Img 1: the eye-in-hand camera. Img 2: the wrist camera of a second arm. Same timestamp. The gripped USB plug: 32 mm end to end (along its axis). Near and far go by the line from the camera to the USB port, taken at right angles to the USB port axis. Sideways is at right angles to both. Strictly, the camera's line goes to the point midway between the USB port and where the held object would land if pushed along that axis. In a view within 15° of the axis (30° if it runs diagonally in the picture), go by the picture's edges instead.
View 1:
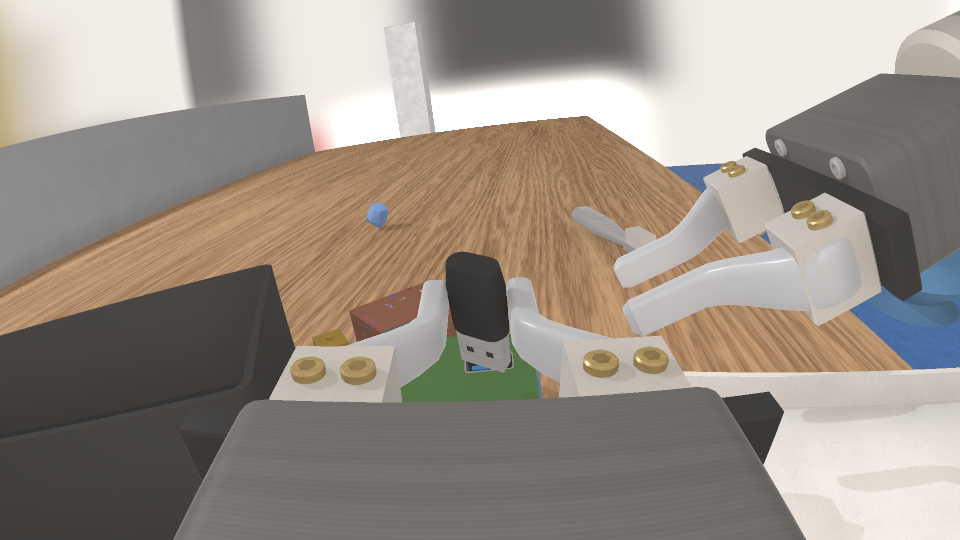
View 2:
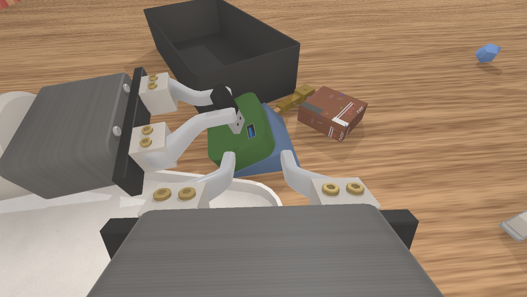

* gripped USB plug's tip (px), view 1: (486, 360)
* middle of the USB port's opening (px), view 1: (488, 362)
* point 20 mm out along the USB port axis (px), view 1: (479, 315)
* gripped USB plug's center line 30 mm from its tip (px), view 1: (473, 269)
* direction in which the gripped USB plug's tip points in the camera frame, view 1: [0.10, 0.77, 0.63]
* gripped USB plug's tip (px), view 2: (239, 127)
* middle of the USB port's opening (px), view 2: (250, 131)
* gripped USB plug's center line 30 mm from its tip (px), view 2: (218, 92)
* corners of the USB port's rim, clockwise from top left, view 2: (246, 126), (252, 123), (255, 135), (248, 139)
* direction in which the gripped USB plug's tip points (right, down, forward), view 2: [0.34, 0.58, 0.74]
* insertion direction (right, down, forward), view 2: [0.44, 0.57, 0.70]
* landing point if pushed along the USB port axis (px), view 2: (245, 133)
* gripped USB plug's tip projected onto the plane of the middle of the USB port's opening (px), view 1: (489, 376)

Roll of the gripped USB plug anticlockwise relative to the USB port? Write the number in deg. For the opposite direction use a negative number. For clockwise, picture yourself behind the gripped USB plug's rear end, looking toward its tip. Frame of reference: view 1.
-27

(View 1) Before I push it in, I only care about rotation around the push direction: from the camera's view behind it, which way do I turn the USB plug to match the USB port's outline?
Counterclockwise

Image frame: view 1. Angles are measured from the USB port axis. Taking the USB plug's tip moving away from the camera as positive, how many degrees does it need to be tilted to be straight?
5°

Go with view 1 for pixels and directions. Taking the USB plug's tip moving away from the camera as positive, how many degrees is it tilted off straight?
-5°

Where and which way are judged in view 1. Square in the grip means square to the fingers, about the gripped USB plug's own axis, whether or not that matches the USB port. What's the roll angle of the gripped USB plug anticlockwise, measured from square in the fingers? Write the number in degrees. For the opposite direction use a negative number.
-28

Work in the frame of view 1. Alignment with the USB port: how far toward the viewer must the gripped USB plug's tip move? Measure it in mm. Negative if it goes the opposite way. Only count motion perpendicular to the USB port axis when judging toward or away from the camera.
-4.6

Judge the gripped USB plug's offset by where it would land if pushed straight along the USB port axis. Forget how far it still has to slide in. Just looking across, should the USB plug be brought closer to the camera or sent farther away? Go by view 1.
farther away
